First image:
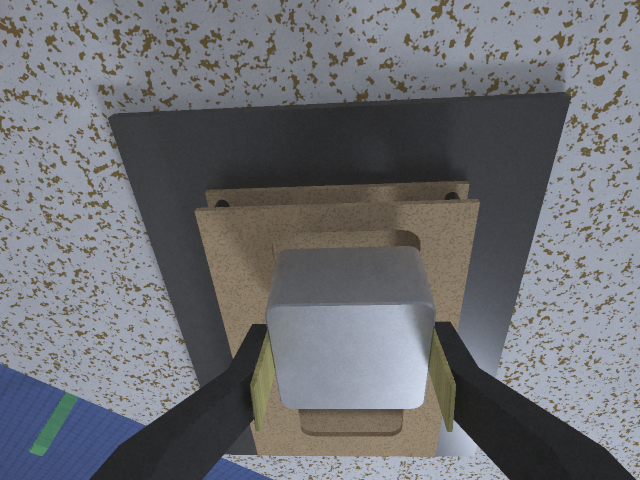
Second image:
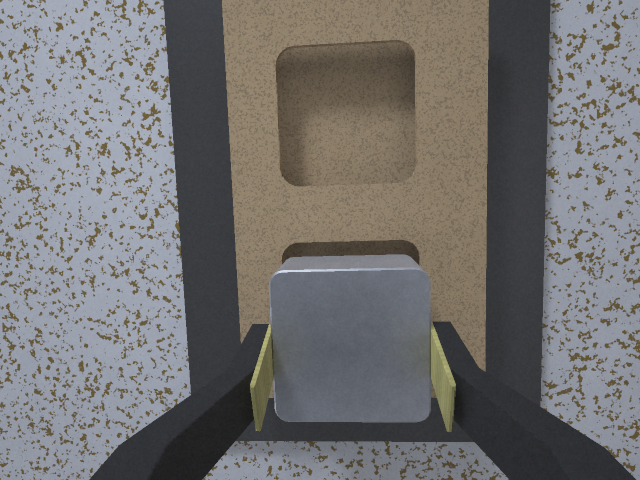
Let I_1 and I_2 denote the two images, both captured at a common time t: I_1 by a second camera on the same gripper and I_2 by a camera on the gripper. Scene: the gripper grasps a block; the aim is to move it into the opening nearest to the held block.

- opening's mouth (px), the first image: (346, 289)
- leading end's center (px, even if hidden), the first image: (349, 301)
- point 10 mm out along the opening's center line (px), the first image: (347, 307)
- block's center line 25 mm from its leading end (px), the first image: (350, 356)
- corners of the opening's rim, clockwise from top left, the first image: (269, 233), (422, 229), (412, 337), (285, 338)
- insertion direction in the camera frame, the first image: [0.04, -0.56, 0.83]
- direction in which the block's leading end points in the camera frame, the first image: [0.04, -0.56, 0.83]
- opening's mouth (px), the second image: (351, 308)
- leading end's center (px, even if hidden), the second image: (349, 320)
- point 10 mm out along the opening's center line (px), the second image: (351, 316)
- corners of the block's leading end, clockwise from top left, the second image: (283, 258), (413, 255), (415, 381), (288, 381)
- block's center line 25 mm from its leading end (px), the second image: (350, 344)
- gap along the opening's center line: 9 mm
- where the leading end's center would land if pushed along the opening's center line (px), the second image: (349, 313)
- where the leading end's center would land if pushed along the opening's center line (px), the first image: (348, 285)
